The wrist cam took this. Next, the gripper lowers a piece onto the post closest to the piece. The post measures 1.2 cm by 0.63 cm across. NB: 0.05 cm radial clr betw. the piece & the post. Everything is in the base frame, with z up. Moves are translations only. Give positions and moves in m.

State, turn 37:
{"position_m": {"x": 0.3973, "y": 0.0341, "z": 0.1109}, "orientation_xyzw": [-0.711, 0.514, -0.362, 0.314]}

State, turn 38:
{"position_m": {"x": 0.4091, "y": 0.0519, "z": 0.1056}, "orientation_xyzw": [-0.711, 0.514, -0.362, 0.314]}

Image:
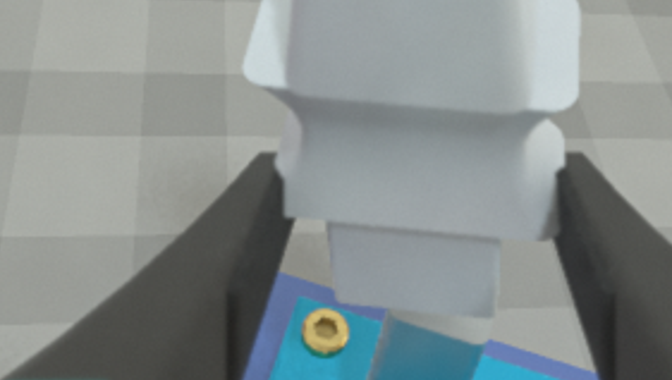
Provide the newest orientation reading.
[-0.711, 0.514, -0.362, 0.314]
